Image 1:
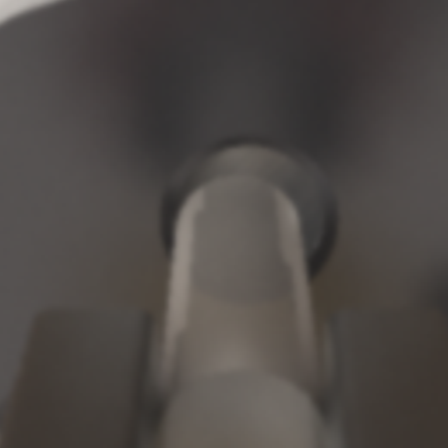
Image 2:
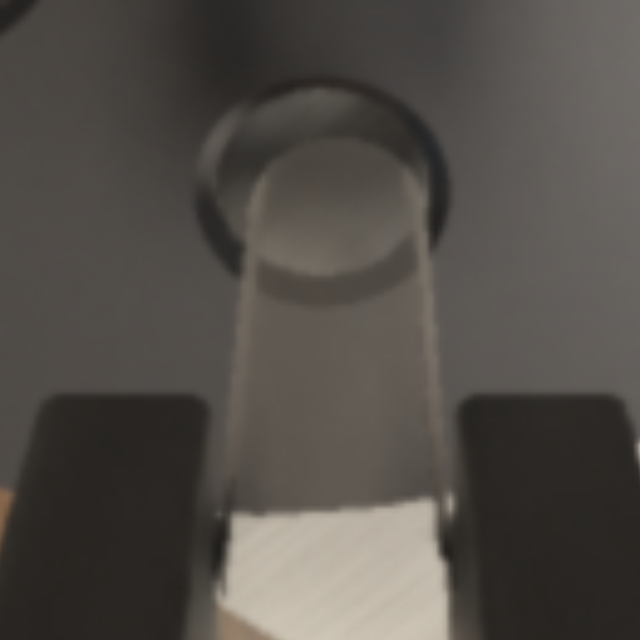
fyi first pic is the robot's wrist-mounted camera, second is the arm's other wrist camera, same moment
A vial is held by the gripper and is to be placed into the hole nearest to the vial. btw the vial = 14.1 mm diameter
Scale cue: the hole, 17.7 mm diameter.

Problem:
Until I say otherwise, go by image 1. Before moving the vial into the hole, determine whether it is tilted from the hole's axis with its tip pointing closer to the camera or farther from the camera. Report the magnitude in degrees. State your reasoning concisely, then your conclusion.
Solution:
Tip at [238, 230]
30 mm back along its center line: [240, 342]
If it were straight, that would be at [237, 343]
The difference has a component of 0.3 px closer to the camera
At about 9.77 px/mm, that's 0.3 / 9.77 = 0.0 mm
Its rear end leans asin(0.0 / 30) = 0° that way
Final answer: 0°
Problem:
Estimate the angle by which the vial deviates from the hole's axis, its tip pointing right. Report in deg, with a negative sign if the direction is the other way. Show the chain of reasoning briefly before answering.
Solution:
Tip at [238, 230]
30 mm back along its center line: [240, 342]
If it were straight, that would be at [237, 343]
The difference has a component of 2.4 px right
At about 10.63 px/mm, that's 2.4 / 10.63 = 0.2 mm
Its rear end leans asin(0.2 / 30) = 0° that way
Final answer: 0
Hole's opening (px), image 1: [249, 221]
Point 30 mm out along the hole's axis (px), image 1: [250, 330]
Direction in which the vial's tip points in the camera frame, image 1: [-0.01, -0.26, 0.96]
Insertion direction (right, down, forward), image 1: [0.00, -0.26, 0.96]
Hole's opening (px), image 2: [322, 194]
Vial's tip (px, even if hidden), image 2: [337, 211]
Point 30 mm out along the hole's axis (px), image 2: [319, 391]
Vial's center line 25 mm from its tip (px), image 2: [335, 375]
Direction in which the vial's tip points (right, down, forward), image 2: [0.01, -0.40, 0.92]
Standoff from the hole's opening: 2.9 mm
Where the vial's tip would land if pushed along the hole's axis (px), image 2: [337, 194]
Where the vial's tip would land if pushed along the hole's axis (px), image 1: [238, 221]
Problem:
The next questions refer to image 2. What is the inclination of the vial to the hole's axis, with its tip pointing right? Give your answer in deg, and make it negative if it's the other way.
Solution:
0
